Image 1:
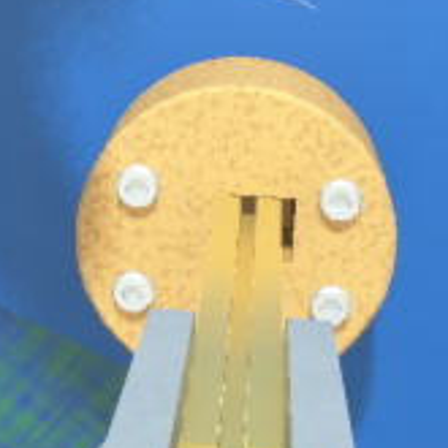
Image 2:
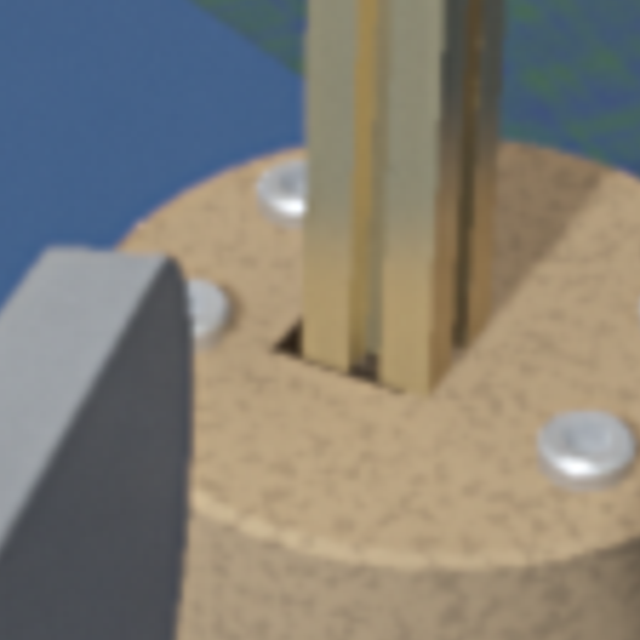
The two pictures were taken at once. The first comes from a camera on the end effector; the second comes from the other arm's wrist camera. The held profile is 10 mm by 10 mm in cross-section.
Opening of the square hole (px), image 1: [259, 229]
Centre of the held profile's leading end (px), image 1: [247, 227]
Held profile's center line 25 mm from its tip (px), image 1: [243, 280]
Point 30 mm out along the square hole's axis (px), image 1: [257, 294]
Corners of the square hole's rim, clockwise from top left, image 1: [227, 194], [296, 198], [291, 263], [223, 259]
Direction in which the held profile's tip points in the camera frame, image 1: [0.06, -0.27, 0.96]
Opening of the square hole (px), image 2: [372, 332]
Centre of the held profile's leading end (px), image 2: [396, 340]
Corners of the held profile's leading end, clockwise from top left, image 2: [367, 284], [489, 323], [427, 398], [301, 356]
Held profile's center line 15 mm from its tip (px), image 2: [402, 166]
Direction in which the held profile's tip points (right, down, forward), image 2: [-0.05, 0.86, 0.51]
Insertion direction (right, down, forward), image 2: [-0.05, 0.86, 0.51]
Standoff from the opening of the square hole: 0.1 mm
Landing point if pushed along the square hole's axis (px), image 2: [396, 341]
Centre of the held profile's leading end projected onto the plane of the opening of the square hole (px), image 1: [247, 227]

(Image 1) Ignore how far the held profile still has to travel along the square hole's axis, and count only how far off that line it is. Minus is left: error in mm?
-2.0 mm

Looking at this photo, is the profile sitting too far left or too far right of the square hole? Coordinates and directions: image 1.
It's sitting too far left.

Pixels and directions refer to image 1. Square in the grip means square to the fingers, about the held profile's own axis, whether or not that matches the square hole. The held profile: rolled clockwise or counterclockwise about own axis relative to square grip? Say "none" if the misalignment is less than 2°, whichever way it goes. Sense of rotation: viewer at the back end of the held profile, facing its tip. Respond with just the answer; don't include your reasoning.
none

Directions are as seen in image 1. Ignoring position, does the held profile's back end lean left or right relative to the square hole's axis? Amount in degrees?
0°

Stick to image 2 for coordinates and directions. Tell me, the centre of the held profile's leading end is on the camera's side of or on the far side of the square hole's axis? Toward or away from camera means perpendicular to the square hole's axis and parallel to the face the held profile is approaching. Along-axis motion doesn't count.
Camera's side
